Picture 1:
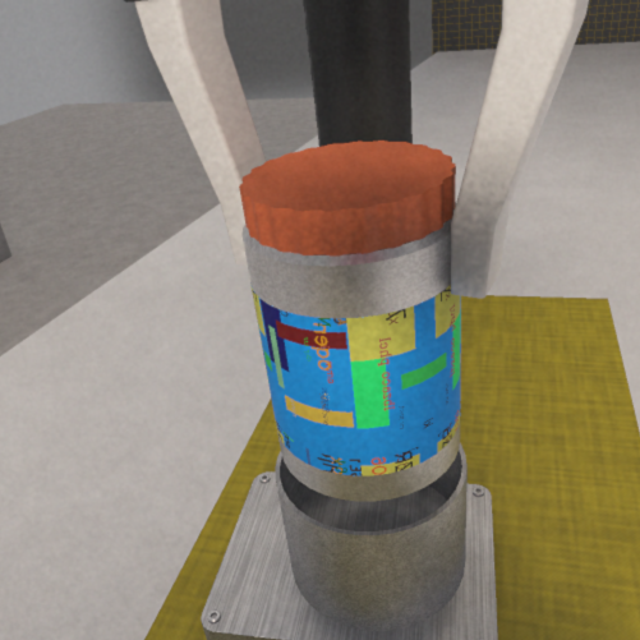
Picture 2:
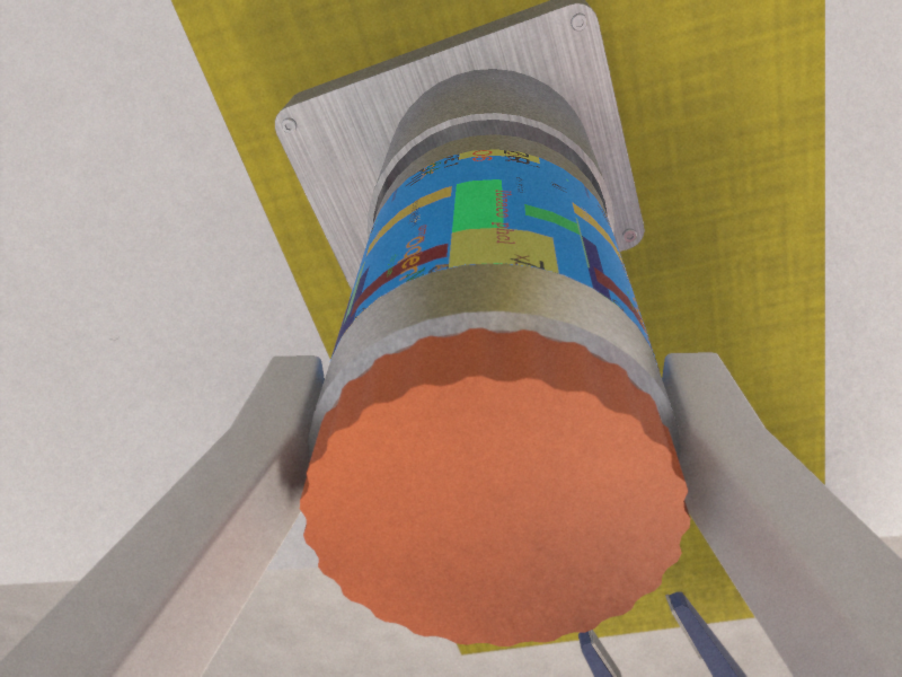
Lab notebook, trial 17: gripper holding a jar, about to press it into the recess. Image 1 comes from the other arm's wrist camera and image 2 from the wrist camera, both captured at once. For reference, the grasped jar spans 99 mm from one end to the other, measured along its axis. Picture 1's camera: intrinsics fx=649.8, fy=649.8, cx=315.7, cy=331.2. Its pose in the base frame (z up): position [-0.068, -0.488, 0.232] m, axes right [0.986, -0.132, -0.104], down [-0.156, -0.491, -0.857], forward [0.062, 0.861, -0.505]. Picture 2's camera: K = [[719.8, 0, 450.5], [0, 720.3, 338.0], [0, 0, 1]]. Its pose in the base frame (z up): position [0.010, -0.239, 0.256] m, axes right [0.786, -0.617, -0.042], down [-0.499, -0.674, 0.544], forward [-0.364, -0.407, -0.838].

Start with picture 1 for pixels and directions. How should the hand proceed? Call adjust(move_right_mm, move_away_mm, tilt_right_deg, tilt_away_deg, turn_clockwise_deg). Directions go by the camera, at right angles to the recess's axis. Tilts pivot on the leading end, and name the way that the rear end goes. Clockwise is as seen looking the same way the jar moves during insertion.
adjust(-0.6, -0.9, 0, 1, 0)
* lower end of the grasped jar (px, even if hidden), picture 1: [369, 439]
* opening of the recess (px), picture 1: [369, 461]
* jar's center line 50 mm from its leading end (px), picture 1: [358, 319]
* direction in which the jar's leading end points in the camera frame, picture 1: [0.11, 0.85, 0.51]
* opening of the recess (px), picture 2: [489, 237]
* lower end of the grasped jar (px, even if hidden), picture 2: [490, 248]
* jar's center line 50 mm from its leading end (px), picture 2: [491, 354]
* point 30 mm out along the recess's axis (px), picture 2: [489, 288]
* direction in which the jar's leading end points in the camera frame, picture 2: [0.04, -0.55, 0.83]
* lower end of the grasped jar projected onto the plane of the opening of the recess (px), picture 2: [490, 233]
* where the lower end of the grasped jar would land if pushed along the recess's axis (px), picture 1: [371, 459]
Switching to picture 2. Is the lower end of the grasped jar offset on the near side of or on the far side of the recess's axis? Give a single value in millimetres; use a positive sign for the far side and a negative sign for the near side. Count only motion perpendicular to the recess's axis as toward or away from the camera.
-1.1
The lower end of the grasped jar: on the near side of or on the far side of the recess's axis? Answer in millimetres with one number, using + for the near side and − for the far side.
+1.1
